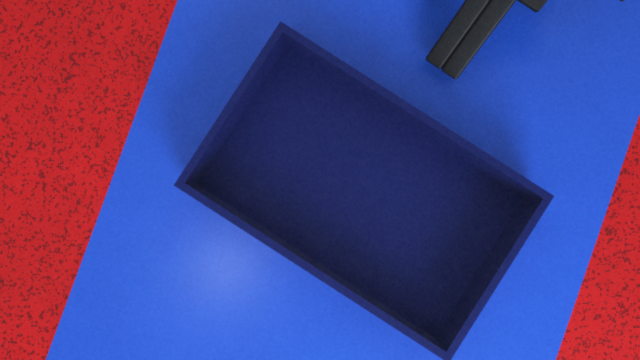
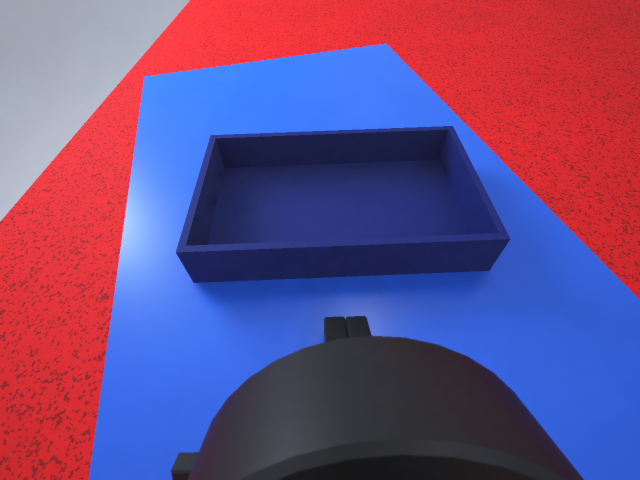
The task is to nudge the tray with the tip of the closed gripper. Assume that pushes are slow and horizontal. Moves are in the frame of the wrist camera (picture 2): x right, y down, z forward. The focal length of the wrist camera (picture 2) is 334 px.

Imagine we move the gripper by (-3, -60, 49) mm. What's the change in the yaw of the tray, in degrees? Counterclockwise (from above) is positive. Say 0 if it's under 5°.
0
